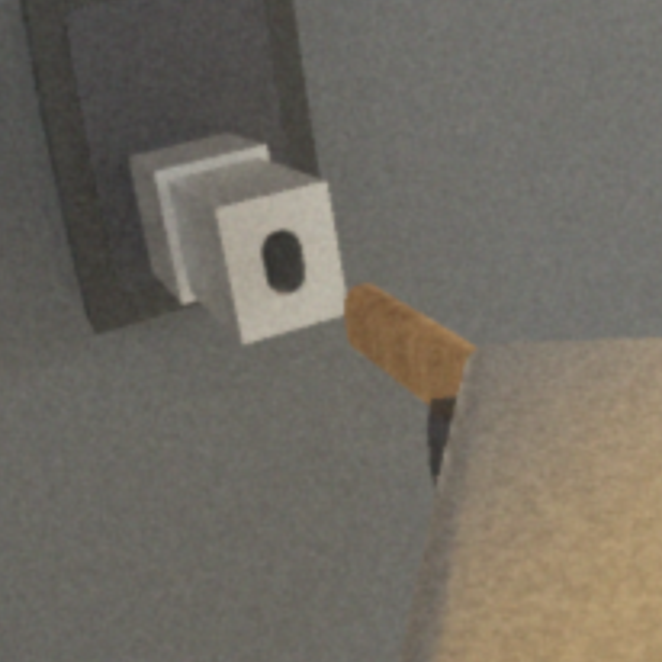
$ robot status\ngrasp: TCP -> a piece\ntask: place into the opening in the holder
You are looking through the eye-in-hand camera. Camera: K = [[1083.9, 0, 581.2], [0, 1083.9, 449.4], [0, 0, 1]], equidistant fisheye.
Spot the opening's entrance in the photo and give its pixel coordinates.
(284, 262)
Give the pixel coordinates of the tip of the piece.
(365, 317)
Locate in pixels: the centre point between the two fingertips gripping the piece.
(590, 466)
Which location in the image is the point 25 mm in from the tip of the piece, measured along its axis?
(440, 369)
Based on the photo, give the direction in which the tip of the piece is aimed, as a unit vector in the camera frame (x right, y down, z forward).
[-0.53, -0.35, 0.77]
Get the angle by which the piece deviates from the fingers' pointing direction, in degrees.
31°
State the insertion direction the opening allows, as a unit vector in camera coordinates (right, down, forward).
[-0.53, -0.33, 0.78]
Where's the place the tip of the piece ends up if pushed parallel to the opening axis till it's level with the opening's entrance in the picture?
(313, 284)
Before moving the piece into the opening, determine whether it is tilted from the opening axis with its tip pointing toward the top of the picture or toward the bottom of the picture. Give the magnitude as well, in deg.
Up, 1°
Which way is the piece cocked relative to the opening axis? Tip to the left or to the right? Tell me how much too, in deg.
0°
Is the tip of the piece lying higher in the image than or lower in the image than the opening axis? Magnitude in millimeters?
Lower, 4.3 mm
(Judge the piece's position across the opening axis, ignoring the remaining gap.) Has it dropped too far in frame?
Yes
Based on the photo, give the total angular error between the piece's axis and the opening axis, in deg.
1°
